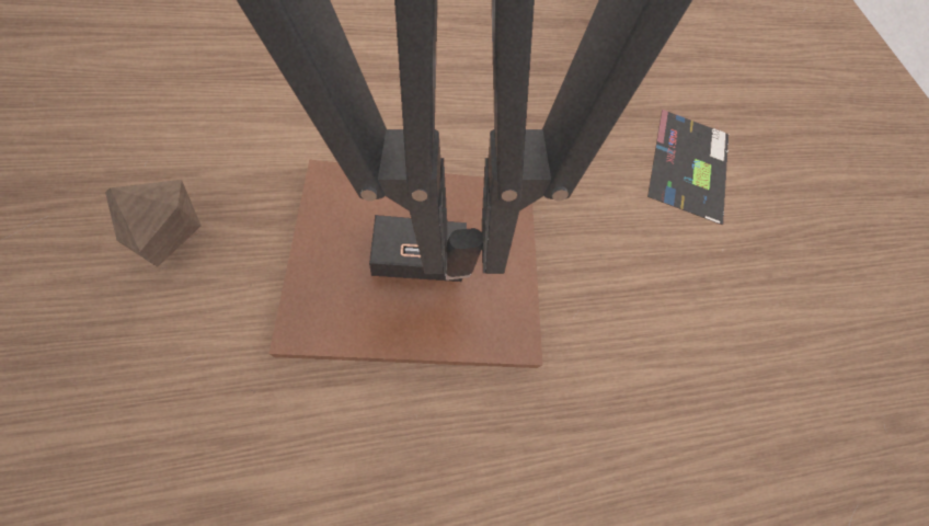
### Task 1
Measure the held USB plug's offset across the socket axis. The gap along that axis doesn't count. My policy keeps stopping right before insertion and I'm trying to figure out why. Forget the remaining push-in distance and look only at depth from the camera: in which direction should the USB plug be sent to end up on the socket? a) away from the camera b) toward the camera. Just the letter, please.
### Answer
a
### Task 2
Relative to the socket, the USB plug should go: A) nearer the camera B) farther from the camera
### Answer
B
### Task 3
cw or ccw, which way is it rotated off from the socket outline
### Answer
ccw
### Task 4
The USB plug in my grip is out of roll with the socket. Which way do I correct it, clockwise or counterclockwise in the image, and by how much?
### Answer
Clockwise, by 10°.
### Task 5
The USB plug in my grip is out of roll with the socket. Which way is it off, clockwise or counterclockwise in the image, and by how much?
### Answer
Counterclockwise, by 10°.
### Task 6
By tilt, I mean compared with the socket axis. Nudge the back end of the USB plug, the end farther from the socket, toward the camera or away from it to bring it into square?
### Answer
Away from it
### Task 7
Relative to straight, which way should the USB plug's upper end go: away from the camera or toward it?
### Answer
Its upper end should go away from the camera.
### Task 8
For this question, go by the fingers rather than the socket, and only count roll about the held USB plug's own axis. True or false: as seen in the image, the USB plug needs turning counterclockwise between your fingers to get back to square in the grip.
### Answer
False
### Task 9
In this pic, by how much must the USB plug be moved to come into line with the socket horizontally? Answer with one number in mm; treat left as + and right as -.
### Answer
+23.1 mm
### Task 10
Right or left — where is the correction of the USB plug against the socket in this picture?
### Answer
Left
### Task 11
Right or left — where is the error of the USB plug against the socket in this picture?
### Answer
Right
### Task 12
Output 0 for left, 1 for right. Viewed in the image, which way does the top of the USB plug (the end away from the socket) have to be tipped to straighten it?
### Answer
1
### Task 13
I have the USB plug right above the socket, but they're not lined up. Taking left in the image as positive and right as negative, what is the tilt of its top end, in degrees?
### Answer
3°
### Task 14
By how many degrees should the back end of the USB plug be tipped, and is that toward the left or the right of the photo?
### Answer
3°, toward the right.
